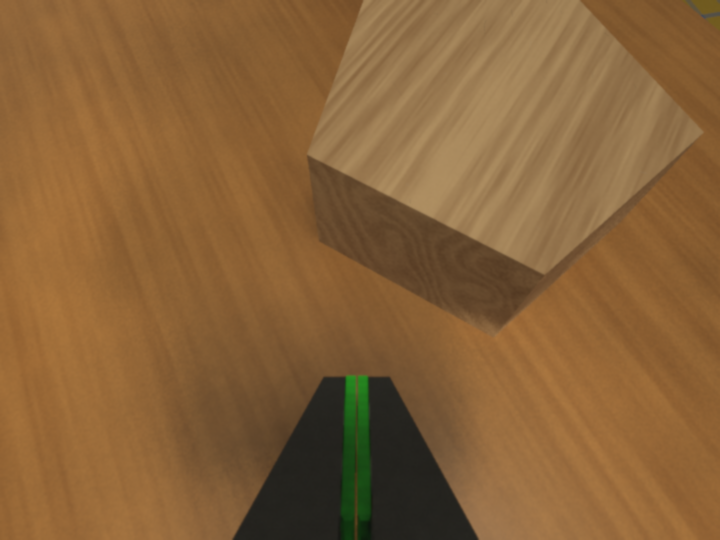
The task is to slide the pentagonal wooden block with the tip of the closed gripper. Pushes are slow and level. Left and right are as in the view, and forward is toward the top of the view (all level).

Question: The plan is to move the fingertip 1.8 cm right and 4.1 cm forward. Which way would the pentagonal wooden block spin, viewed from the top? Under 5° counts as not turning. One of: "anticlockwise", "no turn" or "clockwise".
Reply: no turn

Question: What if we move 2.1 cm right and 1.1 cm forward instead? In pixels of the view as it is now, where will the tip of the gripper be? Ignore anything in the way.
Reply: [472, 345]
